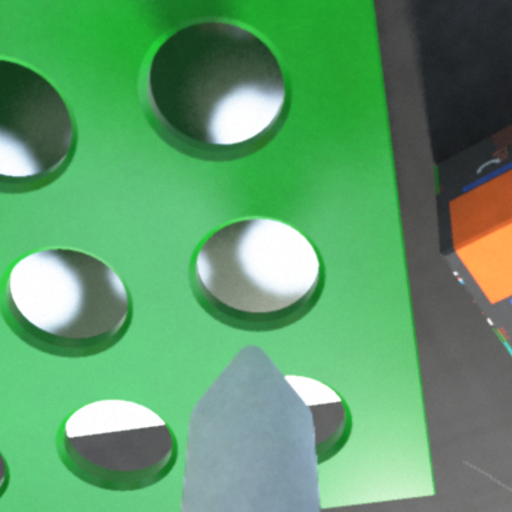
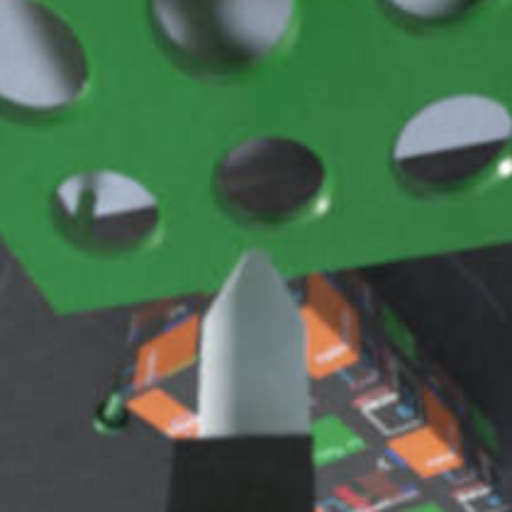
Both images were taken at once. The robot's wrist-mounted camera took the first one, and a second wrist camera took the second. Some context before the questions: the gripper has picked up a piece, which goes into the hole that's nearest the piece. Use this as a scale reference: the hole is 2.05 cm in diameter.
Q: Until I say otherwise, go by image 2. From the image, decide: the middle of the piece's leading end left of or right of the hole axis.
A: left

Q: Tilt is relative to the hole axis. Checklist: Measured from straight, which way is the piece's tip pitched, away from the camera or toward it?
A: The tip is pitched 2° toward the camera.

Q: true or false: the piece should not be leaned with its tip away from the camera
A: false

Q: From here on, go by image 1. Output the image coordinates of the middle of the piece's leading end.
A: x=251, y=356

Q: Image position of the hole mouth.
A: x=256, y=276

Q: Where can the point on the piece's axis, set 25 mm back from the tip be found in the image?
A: x=251, y=481

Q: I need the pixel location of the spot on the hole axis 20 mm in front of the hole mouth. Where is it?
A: x=252, y=350

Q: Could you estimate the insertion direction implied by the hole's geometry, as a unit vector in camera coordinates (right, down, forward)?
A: [0.00, -0.48, 0.88]

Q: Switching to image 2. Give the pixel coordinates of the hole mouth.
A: x=272, y=187

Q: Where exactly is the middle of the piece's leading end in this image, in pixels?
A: x=255, y=257

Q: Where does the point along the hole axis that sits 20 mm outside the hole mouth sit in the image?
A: x=272, y=268

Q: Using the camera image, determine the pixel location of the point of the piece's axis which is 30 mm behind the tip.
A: x=254, y=406

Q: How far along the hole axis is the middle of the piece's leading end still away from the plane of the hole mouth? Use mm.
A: 17.6 mm

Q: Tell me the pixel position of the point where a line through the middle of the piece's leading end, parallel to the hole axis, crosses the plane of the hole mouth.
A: x=256, y=187

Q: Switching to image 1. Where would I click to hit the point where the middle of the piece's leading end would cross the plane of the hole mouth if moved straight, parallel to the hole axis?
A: x=255, y=290
